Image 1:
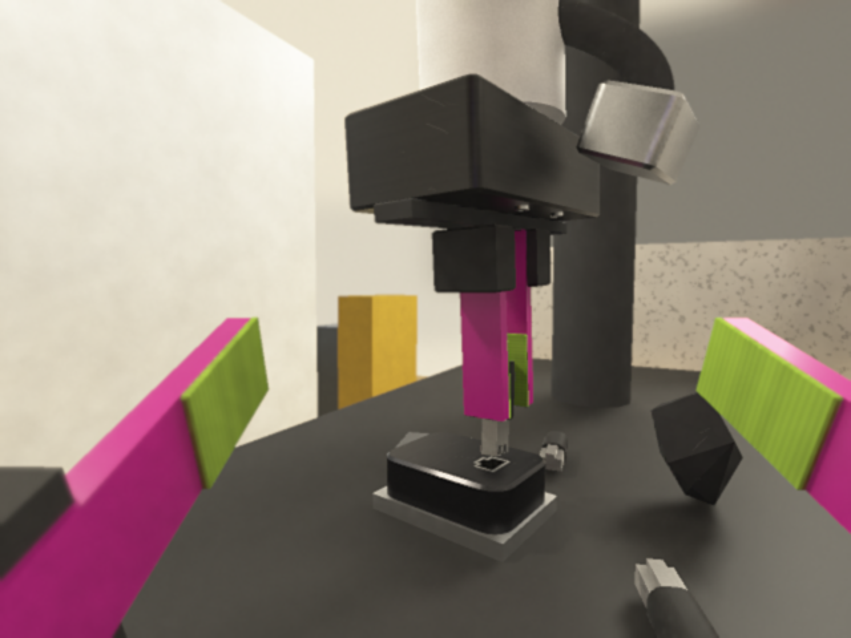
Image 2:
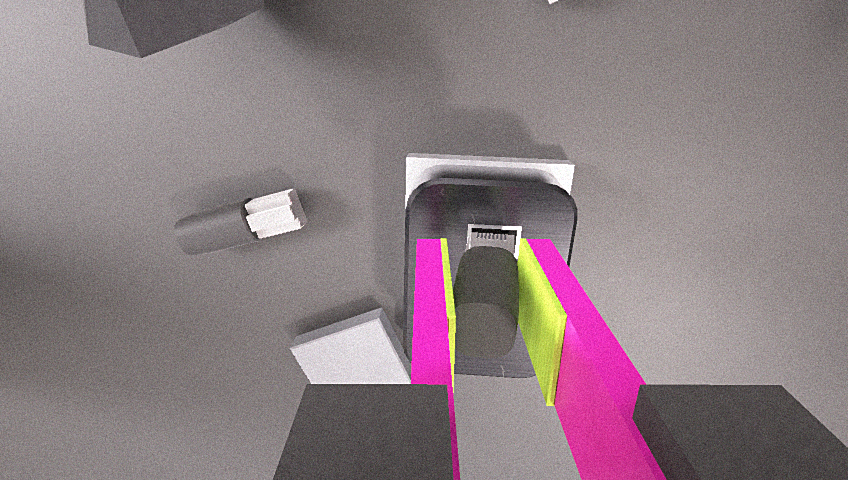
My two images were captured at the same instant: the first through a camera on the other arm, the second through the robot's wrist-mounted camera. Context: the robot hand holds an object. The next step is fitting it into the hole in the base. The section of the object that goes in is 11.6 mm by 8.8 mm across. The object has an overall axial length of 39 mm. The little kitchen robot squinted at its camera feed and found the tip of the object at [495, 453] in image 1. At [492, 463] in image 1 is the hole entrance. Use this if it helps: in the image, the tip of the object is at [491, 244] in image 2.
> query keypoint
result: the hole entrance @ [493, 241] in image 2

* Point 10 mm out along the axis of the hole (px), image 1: [492, 440]
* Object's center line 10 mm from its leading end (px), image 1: [496, 429]
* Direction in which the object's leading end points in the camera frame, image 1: [-0.05, 1.00, -0.05]
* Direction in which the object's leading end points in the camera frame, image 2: [0.18, -0.40, 0.90]
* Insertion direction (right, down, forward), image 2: [0.06, -0.37, 0.93]
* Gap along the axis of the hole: 4 mm
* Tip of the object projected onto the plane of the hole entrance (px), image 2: [490, 238]
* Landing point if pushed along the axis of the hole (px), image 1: [494, 463]
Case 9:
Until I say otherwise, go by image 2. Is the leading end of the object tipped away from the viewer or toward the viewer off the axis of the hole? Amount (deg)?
0°
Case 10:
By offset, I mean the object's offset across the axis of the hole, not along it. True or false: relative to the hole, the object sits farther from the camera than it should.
False
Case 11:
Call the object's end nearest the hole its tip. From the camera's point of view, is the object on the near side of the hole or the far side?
The near side.
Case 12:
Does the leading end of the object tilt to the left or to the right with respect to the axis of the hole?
Right
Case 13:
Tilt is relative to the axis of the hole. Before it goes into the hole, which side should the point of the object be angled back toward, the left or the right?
It should be angled back toward the left.
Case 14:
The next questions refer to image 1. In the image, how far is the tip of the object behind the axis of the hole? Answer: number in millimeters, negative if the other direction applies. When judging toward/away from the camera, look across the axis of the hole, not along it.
0
